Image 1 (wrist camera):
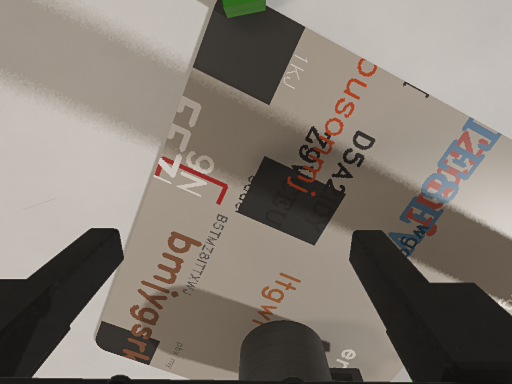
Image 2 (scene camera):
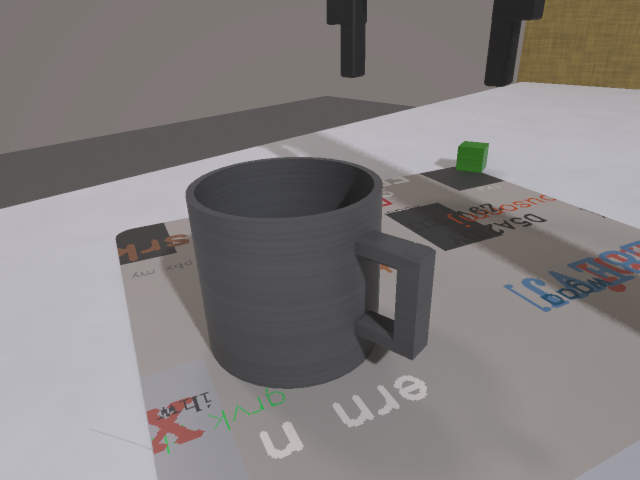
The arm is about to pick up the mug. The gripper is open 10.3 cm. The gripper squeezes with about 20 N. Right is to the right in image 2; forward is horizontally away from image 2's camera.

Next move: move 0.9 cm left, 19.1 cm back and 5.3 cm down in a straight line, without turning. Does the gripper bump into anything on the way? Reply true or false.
true
